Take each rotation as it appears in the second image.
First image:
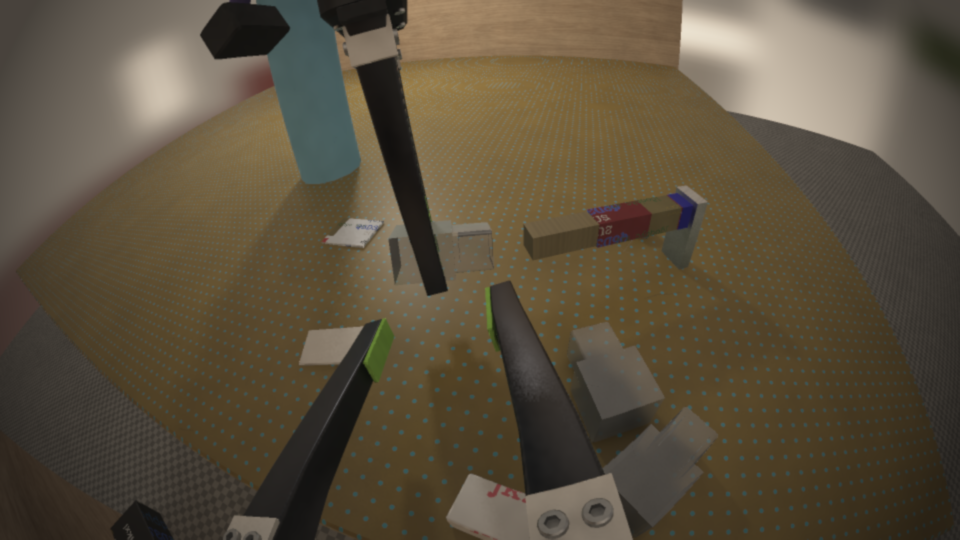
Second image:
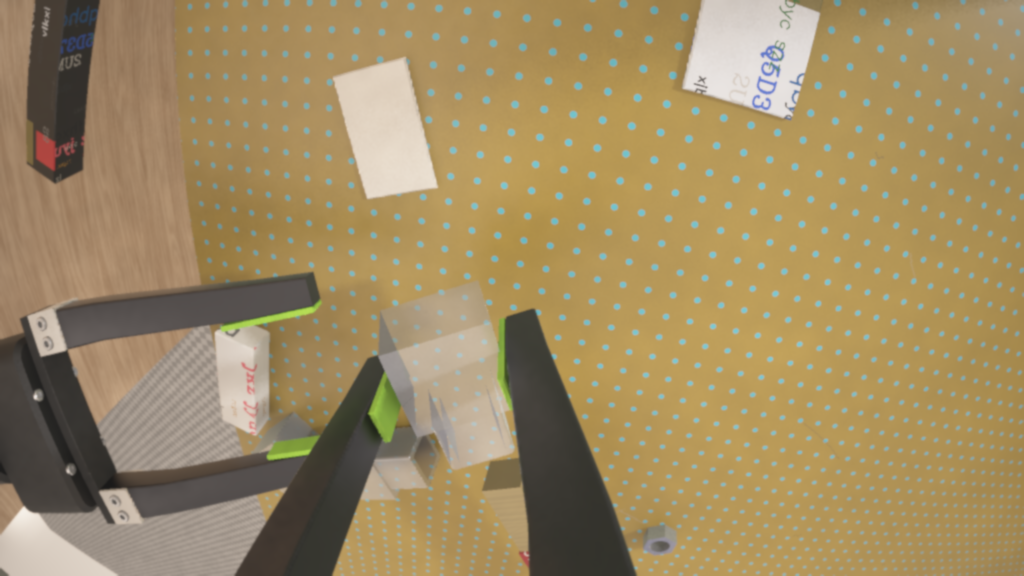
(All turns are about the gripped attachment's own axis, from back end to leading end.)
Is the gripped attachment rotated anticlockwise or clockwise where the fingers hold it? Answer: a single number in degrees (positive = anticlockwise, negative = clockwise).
+8
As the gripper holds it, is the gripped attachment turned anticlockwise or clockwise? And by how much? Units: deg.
anticlockwise, 8°
